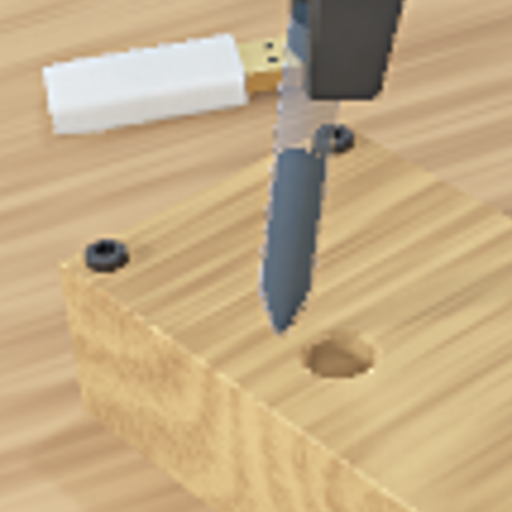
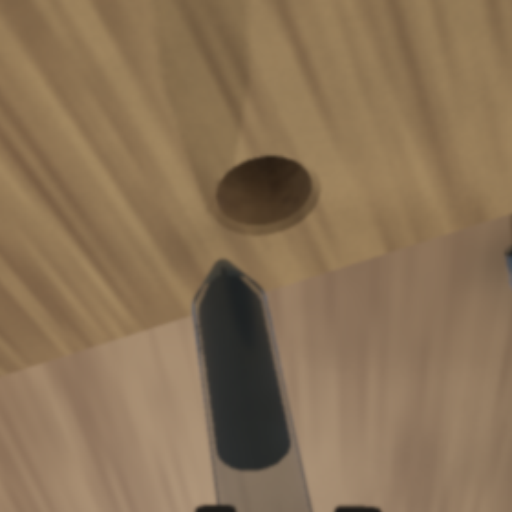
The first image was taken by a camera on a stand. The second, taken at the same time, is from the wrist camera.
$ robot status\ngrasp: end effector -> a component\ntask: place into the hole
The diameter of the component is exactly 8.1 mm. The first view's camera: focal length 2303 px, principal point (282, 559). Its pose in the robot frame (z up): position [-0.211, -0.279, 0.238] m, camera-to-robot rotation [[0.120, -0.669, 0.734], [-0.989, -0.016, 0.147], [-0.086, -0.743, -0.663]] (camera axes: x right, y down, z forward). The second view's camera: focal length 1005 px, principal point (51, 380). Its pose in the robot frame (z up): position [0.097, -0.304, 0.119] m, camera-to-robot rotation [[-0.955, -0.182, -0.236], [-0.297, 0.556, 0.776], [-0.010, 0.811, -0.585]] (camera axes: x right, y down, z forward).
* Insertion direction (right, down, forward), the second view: [0.01, -0.81, 0.59]

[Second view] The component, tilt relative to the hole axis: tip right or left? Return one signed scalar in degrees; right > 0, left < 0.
-2

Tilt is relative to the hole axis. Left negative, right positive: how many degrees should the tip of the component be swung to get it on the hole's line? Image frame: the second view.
2°
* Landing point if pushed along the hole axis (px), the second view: (220, 248)
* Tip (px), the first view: (279, 333)
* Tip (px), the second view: (222, 265)

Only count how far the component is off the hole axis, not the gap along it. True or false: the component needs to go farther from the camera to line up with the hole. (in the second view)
False
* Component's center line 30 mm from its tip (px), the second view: (255, 461)
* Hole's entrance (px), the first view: (340, 353)

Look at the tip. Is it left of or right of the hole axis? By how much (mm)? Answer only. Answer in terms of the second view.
Left, 5.5 mm

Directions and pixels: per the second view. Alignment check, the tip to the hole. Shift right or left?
Right
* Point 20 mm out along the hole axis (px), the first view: (330, 237)
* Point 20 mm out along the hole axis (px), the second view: (288, 342)
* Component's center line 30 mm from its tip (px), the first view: (303, 149)
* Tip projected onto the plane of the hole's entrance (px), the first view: (281, 348)
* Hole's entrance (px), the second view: (264, 197)

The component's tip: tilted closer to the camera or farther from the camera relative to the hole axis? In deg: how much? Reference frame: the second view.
Farther, 11°

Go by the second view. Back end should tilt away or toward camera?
away
